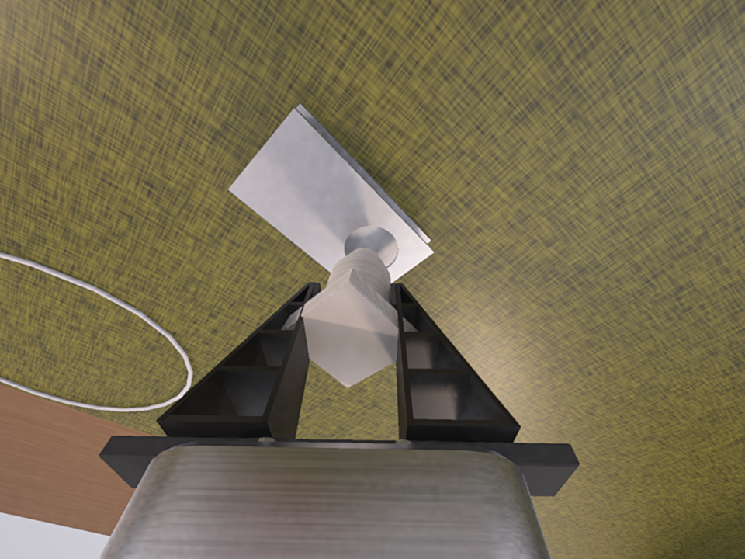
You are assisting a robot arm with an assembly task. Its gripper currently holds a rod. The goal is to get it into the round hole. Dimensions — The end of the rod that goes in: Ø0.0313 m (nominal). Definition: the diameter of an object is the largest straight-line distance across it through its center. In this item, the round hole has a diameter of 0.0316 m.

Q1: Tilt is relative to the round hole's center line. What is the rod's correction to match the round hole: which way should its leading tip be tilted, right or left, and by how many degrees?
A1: Left, 4 degrees
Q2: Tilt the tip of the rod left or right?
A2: Left
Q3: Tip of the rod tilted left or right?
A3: Right
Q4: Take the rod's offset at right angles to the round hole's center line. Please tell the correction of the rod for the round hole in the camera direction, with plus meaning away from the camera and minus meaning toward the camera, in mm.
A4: -2 mm
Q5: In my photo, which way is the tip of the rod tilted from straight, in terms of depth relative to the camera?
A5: Away from the camera
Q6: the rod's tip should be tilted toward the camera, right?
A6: yes
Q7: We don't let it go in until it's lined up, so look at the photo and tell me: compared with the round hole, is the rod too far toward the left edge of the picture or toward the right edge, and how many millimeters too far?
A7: Toward the left edge, 3 mm
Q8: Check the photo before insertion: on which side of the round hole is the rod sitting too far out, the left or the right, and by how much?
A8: The left, 3 mm
